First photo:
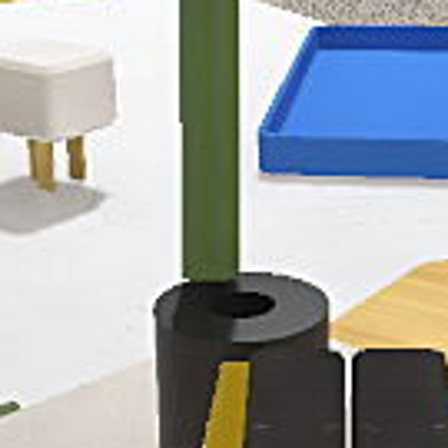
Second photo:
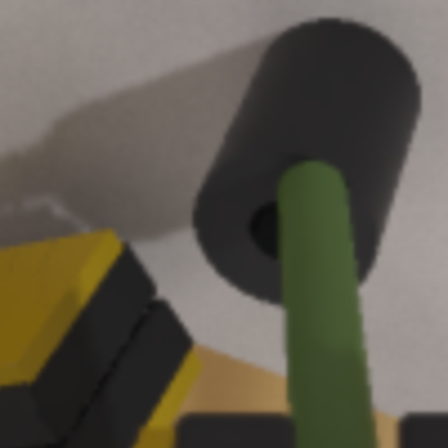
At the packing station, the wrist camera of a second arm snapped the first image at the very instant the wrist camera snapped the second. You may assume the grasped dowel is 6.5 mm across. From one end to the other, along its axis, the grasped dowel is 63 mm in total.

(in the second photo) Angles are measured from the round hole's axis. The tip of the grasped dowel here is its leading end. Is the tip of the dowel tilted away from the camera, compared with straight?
Yes

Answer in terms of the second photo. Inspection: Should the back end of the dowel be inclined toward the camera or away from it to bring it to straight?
The back end should be inclined 11° away from the camera.

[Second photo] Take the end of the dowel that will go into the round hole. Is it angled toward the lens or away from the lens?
Away from the lens

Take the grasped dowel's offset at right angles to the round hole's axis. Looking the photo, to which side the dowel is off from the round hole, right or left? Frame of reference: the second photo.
Right

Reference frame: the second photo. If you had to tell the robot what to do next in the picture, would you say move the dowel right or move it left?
I'd say move it left.

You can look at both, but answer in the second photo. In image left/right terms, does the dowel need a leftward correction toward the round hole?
Yes

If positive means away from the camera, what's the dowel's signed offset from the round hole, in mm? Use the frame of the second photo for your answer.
-6.4 mm

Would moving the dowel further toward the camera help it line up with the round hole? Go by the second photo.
No

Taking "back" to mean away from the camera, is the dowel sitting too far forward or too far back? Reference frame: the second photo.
too far forward

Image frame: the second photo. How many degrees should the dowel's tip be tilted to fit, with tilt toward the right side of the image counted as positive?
11°

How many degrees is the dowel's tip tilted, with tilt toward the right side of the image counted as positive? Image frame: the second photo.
-11°
